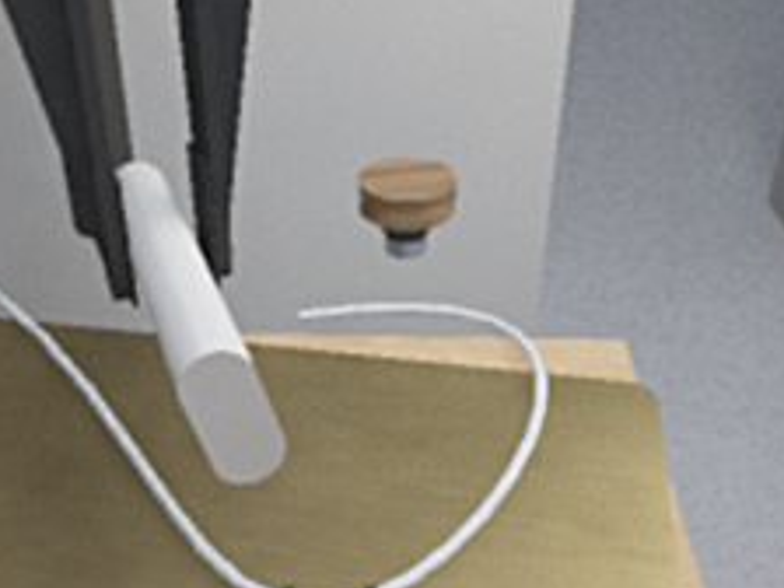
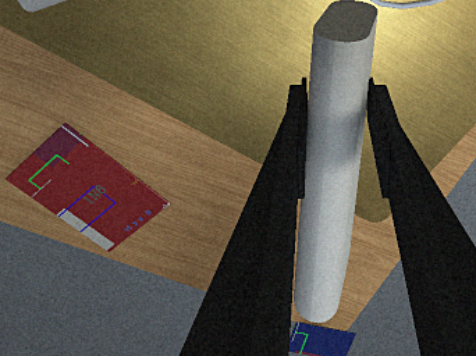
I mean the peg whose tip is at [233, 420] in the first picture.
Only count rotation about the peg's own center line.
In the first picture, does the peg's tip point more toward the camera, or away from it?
toward
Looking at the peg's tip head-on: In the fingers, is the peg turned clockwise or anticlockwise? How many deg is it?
15.3° anticlockwise
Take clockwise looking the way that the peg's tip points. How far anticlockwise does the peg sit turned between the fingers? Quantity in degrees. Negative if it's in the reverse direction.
-15.3
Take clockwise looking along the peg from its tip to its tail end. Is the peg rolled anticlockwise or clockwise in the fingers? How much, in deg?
15.3° anticlockwise
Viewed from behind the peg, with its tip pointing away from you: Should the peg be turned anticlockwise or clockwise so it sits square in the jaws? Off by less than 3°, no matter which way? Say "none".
anticlockwise
